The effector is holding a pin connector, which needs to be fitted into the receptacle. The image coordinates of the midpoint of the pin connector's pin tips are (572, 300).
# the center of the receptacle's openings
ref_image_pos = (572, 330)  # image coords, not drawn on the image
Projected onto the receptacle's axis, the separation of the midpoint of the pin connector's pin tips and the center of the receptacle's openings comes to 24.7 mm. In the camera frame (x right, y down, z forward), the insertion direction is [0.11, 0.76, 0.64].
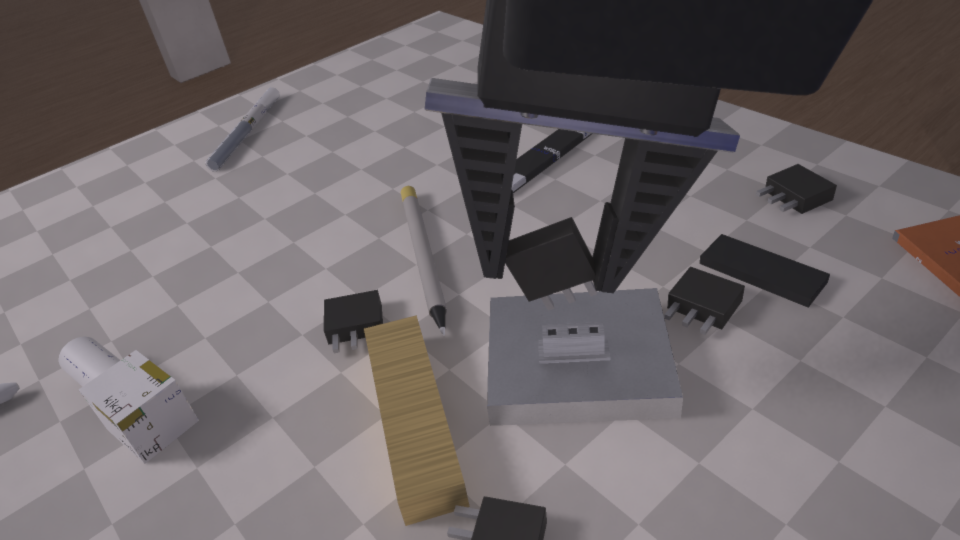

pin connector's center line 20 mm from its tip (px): (549, 260)
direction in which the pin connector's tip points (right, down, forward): [0.45, 0.69, 0.56]
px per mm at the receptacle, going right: 2.6
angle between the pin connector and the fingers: 37 deg
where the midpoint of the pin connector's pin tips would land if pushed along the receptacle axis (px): (573, 348)
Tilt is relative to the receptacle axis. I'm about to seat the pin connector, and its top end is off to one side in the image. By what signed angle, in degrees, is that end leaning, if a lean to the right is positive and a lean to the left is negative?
-21°
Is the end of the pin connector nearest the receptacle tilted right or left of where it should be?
right
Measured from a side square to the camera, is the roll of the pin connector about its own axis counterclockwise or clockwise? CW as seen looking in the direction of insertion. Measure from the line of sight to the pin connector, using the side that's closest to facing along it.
clockwise
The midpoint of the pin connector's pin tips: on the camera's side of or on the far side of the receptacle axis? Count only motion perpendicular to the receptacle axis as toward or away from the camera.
camera's side
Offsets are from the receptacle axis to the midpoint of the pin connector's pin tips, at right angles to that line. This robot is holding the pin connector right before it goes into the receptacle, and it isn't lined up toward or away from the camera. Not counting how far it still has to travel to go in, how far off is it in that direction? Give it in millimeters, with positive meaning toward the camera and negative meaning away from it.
+9.8 mm
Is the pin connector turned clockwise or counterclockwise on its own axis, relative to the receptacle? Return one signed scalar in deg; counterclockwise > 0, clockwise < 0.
0
